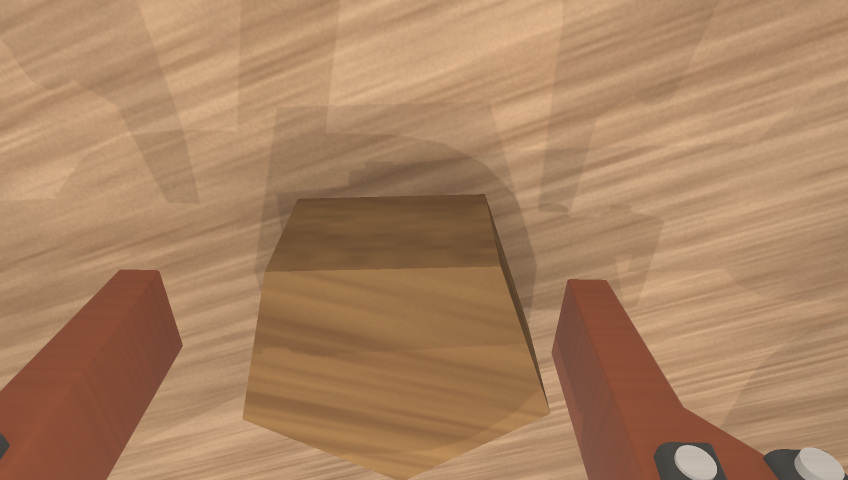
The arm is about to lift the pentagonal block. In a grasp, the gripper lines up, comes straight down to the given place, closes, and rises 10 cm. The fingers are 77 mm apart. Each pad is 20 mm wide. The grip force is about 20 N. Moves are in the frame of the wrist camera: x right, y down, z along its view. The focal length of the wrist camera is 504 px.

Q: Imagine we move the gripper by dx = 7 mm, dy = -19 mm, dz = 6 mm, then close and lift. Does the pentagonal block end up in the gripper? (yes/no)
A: yes

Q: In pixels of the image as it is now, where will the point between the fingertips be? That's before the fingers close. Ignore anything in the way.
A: (401, 218)

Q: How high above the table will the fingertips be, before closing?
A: 11 mm

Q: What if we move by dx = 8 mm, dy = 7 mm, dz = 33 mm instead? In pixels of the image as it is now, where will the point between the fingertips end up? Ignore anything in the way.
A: (409, 321)
